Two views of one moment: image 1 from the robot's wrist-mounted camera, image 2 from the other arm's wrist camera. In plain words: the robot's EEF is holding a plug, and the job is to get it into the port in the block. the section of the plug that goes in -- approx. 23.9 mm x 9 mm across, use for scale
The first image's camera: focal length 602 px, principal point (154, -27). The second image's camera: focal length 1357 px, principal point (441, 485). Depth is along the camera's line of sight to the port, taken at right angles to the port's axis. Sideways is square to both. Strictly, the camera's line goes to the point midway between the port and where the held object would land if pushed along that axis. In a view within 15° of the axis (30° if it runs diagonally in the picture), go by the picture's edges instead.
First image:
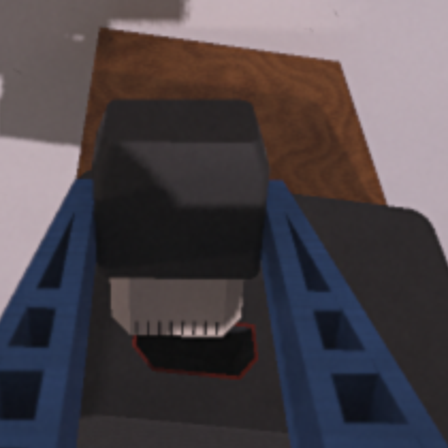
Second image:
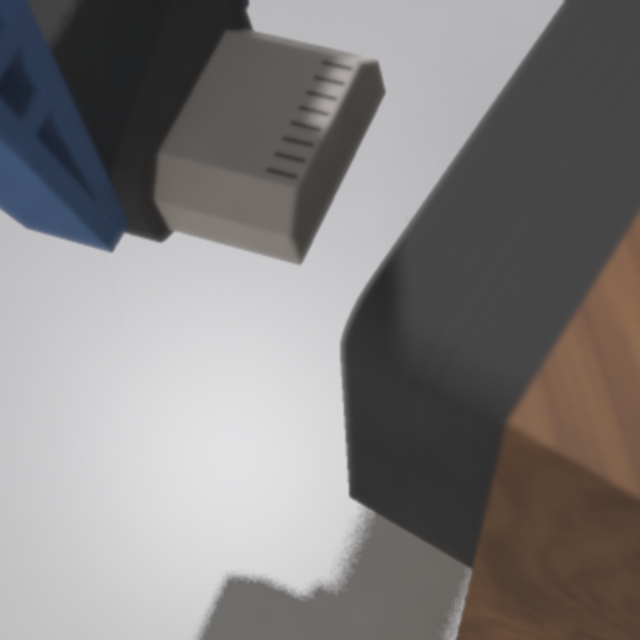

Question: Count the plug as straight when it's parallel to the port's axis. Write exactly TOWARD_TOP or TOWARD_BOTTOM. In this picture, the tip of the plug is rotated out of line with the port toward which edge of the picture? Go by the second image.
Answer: TOWARD_TOP

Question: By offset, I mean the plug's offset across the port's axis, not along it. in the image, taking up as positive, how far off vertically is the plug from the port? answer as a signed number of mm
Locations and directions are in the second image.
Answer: -5.3 mm

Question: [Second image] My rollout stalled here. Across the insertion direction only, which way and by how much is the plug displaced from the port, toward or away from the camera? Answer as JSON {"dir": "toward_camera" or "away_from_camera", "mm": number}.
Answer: {"dir": "toward_camera", "mm": 4.4}

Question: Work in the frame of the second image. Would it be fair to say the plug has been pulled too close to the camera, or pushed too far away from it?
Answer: pulled

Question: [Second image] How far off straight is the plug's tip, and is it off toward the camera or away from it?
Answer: 5°, toward the camera

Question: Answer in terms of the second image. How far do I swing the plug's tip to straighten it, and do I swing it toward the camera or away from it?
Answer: 5°, away from the camera

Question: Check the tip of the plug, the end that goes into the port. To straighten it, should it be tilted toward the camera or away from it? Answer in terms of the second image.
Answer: Away from it
